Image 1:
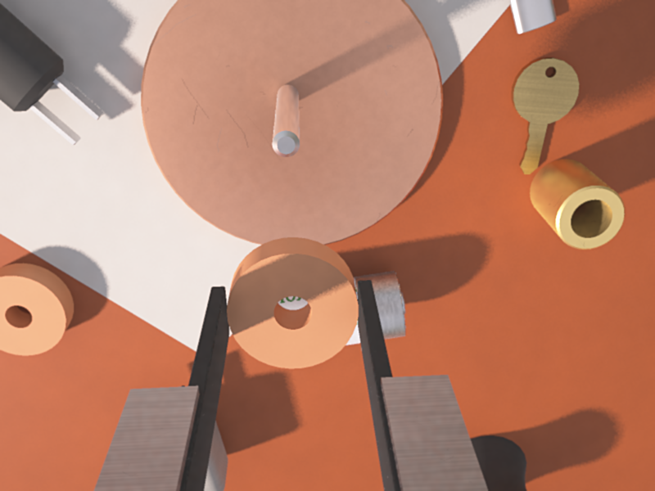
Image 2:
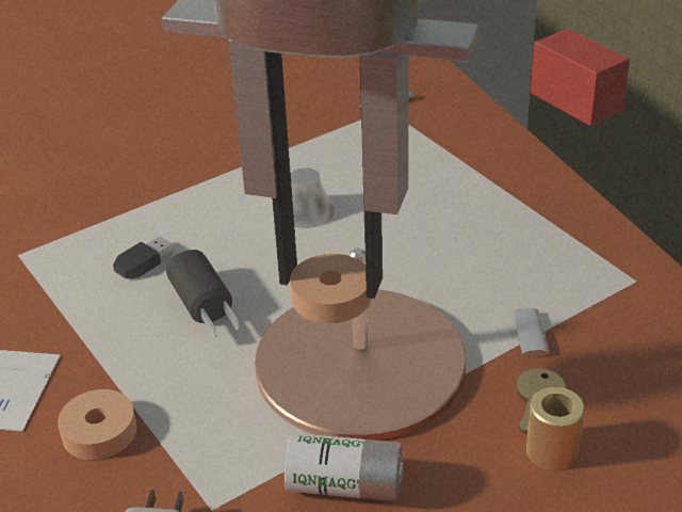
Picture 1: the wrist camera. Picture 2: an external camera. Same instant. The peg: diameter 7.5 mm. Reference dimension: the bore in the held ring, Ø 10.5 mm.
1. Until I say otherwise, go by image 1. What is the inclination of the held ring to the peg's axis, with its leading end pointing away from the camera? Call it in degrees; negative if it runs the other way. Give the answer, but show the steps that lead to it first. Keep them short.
Leading end at x=293, y=294
10 mm back along its center line: x=292, y=311
If it were straight, that would be at x=293, y=311
The difference has a component of 0.5 px toward the camera
At about 3.15 px/mm, that's 0.5 / 3.15 = 0.2 mm
Its rear end leans asin(0.2 / 10) = 1° that way, so its leading end points away from the camera
=> 1
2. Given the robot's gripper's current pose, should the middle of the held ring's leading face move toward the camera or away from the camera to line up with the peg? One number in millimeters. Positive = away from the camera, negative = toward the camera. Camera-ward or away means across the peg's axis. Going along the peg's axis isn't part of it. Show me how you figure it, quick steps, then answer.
Image 1: leading end at x=293, y=294, peg at x=286, y=145
Image 2: leading end at x=331, y=297, peg at x=357, y=250
Let g be the gap along the axis, d the offset away from image 1's camera, and s the offset to the right in image 1
s ≈ 2.7 mm
In image 1 it looks 42.5 mm out along the axis: 0.29 g + 0.96 d - 0.02 s = 42.5
In image 2 it looks -20.5 mm out along the axis: 0.79 g - 0.58 d - 0.21 s = -20.5
Solving: g = 6.0 mm, d = 42.5 mm
=> -42.5
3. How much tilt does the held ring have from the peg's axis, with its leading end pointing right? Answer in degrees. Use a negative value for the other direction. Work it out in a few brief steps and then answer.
Leading end at x=293, y=294
10 mm back along its center line: x=292, y=311
If it were straight, that would be at x=293, y=311
The difference has a component of 0.2 px left
At about 3.63 px/mm, that's 0.2 / 3.63 = 0.1 mm
Its rear end leans asin(0.1 / 10) = 1° that way, so its leading end points right
=> 1
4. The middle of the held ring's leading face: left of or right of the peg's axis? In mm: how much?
2.7 mm right
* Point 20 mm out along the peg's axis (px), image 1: x=285, y=168
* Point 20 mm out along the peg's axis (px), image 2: x=355, y=217
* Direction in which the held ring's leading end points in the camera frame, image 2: [0.04, 0.80, 0.60]
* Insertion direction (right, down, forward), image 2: [0.04, 0.79, 0.62]
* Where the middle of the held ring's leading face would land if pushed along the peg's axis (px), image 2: x=332, y=307
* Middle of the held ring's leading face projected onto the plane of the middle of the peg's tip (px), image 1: x=293, y=284
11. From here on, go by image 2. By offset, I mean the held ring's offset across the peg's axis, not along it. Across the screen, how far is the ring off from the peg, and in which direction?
12.7 mm to the left
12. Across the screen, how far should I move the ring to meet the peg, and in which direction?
12.7 mm to the right
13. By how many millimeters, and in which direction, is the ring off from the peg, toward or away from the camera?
40.8 mm toward the camera
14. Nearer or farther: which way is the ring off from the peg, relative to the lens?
Nearer
